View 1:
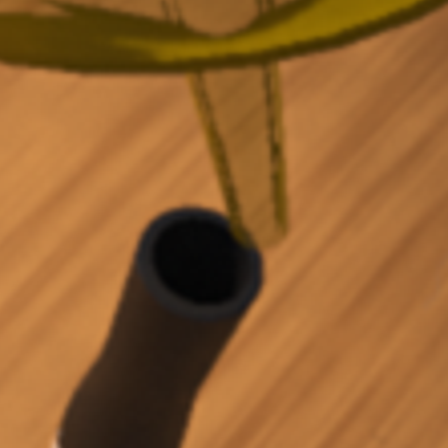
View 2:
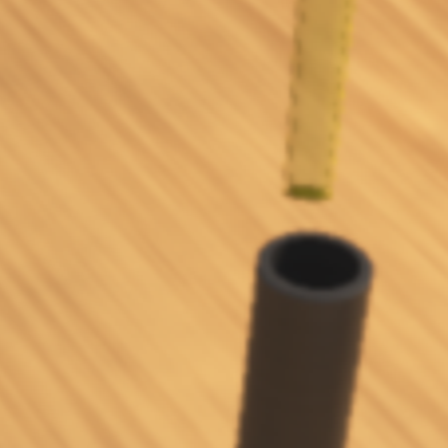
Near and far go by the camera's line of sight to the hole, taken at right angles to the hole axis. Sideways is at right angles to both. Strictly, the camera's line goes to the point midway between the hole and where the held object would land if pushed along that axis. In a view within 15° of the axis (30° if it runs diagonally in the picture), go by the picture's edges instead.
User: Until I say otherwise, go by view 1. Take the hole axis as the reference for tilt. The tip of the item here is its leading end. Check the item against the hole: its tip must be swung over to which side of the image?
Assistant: Left
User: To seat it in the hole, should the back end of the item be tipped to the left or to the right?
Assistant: right
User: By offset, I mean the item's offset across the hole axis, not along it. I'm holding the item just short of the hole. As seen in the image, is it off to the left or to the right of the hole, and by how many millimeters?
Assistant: To the right, 3.8 mm
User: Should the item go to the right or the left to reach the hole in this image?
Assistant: The left
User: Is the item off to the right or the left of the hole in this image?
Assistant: The right
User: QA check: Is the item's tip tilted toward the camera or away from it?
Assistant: The tip is tilted 14° away from the camera.
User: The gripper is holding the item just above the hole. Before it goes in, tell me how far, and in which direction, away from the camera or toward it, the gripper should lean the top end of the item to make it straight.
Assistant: 14 degrees, away from the camera
